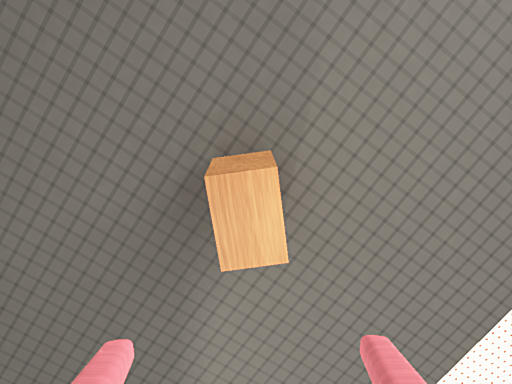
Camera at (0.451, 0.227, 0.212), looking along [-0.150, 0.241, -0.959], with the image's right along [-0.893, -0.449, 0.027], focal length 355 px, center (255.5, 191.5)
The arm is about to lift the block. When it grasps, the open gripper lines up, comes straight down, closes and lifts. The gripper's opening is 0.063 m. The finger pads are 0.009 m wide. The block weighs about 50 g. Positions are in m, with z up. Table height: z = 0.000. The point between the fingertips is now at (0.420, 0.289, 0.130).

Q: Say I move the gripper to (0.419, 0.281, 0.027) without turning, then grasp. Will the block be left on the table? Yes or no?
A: No

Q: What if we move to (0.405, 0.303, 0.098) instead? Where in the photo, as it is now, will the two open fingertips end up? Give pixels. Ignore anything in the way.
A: (183, 331) and (350, 328)

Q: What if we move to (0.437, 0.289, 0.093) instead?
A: (119, 262) and (290, 260)
